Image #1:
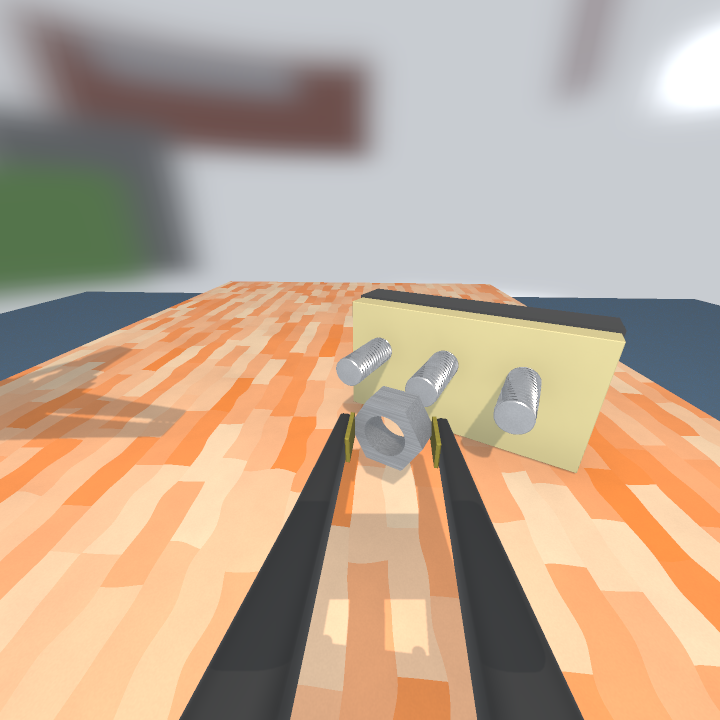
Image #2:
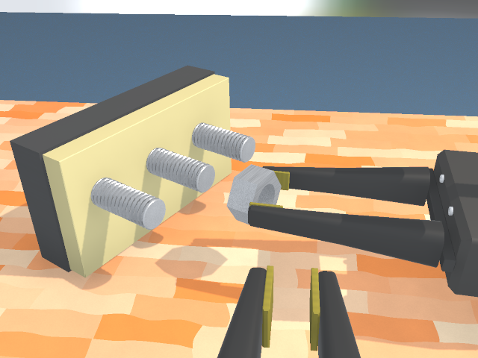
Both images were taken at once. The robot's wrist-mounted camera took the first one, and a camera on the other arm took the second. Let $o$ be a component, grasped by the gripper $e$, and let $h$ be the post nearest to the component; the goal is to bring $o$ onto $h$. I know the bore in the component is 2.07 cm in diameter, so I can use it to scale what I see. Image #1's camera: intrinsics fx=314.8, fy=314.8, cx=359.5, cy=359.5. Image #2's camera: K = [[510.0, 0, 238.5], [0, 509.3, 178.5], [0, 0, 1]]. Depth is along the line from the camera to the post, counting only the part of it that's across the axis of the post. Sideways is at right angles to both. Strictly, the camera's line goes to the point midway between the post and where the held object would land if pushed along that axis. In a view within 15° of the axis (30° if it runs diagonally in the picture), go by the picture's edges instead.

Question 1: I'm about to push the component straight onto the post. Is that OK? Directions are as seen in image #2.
Yes. It's lined up and straight, so push it straight on.
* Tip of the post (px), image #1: [420, 392]
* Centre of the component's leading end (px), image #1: [399, 418]
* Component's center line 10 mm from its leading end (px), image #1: [390, 428]
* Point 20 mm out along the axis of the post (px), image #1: [406, 409]
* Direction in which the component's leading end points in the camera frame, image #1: [0.51, -0.34, 0.79]
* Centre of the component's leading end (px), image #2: [243, 192]
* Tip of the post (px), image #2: [206, 179]
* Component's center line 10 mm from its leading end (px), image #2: [256, 196]
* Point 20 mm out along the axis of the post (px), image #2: [231, 187]
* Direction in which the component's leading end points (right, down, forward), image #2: [-0.82, -0.27, 0.50]
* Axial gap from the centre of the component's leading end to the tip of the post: 0.0294 m
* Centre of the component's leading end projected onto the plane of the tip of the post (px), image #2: [206, 178]
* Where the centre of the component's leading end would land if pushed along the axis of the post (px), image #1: [420, 392]
